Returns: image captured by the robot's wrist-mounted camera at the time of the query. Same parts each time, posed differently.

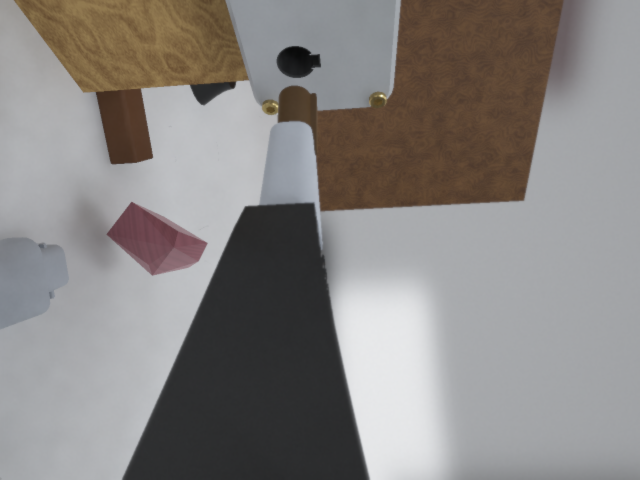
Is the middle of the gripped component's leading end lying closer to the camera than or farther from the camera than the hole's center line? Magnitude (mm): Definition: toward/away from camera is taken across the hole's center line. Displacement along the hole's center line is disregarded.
0.0 mm

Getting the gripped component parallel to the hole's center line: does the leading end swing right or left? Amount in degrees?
0.0 degrees

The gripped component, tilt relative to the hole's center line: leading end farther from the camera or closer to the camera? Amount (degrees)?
0.0 degrees
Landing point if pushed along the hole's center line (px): (296, 62)

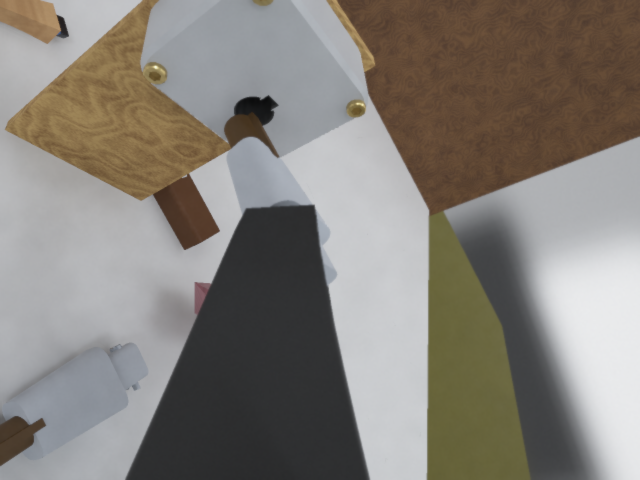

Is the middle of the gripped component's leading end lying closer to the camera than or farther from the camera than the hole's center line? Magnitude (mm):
4.6 mm farther

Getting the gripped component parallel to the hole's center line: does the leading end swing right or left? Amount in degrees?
16.7 degrees right

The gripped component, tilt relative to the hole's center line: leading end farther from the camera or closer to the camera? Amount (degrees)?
11.9 degrees farther
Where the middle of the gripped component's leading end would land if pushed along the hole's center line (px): (239, 122)

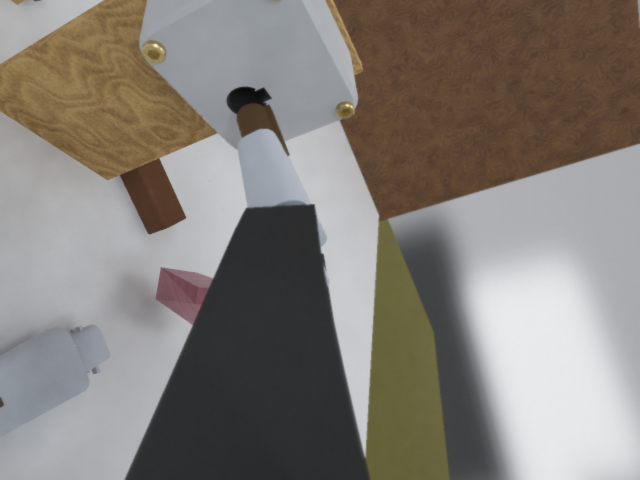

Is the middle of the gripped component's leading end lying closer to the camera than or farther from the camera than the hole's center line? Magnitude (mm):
0.6 mm farther

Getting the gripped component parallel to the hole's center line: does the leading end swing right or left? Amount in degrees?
11.6 degrees right

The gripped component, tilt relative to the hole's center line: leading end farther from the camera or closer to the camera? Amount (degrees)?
7.9 degrees farther
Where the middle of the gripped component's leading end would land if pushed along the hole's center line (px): (252, 104)

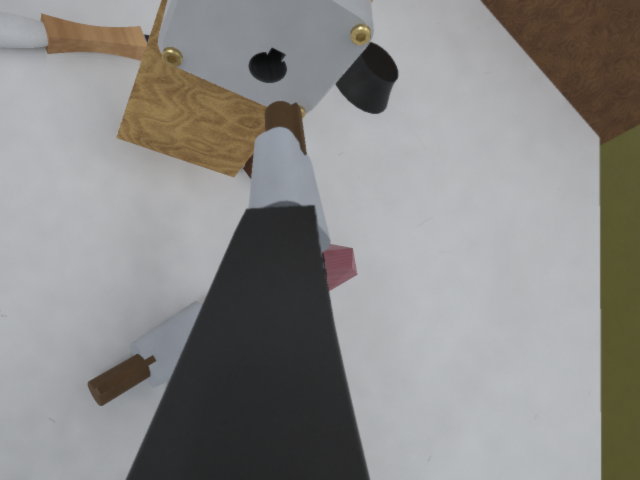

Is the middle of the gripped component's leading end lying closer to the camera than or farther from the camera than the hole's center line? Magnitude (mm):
2.6 mm farther

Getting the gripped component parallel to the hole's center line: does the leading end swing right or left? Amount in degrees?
4.6 degrees right

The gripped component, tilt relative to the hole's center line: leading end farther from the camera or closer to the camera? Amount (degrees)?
9.6 degrees farther
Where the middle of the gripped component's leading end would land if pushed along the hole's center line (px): (282, 75)

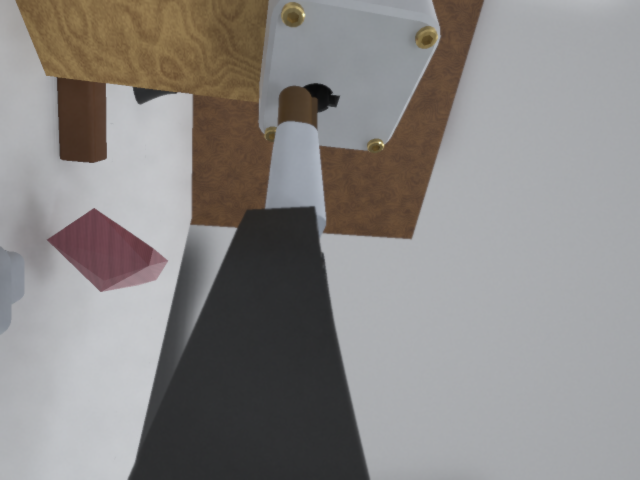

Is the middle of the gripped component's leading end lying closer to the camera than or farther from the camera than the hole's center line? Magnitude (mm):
6.8 mm closer

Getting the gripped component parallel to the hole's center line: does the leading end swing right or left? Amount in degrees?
2.4 degrees left

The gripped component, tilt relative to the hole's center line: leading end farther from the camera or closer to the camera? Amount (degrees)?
1.9 degrees closer
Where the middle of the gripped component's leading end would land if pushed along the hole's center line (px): (294, 82)

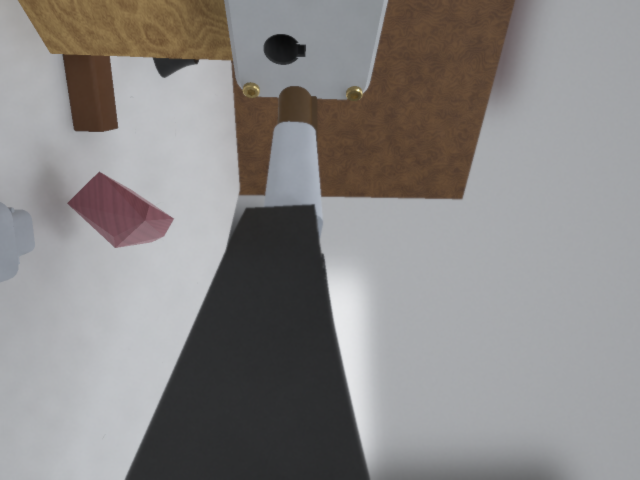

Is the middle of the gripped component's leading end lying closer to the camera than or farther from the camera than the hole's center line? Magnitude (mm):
2.9 mm closer

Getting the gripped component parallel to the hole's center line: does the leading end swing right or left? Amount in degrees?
0.7 degrees left

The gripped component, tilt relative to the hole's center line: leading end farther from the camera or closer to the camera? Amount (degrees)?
1.8 degrees farther
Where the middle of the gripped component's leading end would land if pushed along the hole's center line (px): (295, 43)

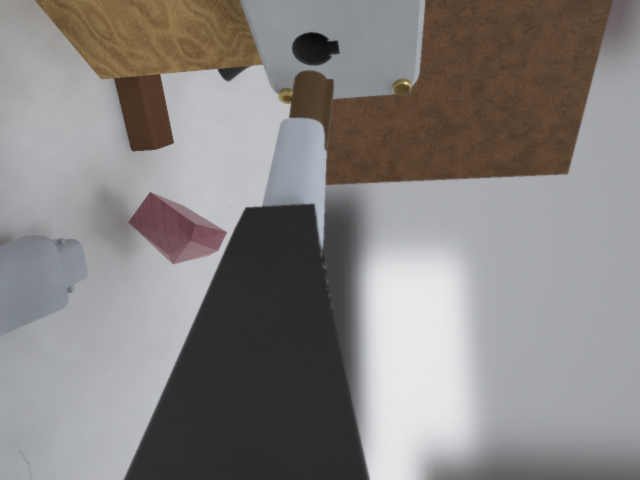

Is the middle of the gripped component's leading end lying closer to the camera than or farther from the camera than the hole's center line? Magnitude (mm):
0.3 mm farther

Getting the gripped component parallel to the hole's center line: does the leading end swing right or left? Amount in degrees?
3.1 degrees left

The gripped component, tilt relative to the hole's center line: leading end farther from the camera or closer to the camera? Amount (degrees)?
6.1 degrees closer
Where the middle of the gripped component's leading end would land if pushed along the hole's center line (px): (313, 50)

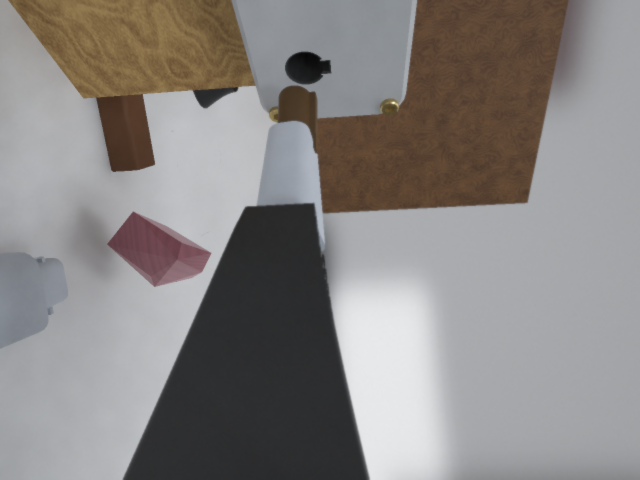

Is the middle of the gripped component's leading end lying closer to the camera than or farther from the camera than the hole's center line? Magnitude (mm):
3.3 mm farther

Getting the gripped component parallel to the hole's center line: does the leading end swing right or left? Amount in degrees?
0.0 degrees

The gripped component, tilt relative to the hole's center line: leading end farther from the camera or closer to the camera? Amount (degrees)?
0.0 degrees
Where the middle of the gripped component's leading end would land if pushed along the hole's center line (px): (295, 76)
